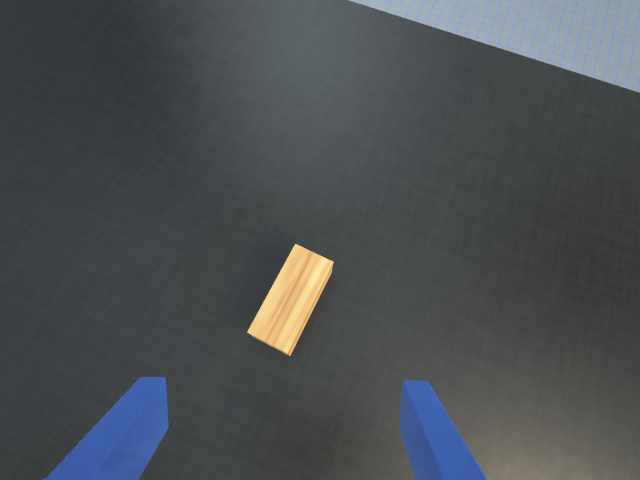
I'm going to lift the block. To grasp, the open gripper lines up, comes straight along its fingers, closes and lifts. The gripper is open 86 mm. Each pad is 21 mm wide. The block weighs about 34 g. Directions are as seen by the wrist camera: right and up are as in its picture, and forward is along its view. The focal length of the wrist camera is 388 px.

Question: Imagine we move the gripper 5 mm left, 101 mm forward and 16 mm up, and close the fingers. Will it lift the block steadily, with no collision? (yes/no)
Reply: no

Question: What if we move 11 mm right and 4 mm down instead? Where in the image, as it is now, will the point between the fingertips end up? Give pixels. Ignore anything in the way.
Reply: (314, 415)

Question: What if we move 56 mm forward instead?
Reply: (294, 358)
